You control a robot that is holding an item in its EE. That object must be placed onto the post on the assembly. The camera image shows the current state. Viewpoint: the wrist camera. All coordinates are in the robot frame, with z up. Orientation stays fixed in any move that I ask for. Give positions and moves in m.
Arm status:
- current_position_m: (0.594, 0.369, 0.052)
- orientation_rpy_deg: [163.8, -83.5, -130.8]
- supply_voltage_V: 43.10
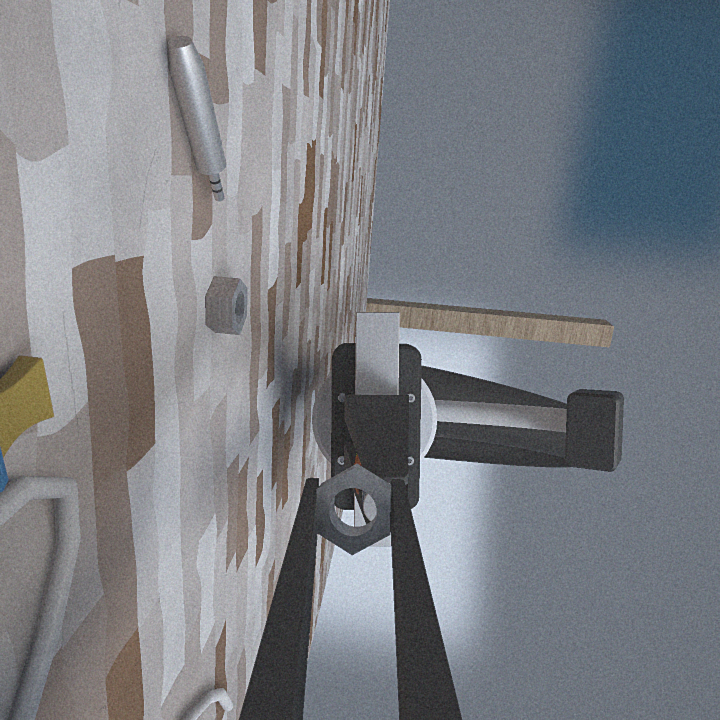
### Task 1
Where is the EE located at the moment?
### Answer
(0.594, 0.369, 0.052)

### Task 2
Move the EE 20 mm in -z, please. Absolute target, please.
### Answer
(0.594, 0.369, 0.032)
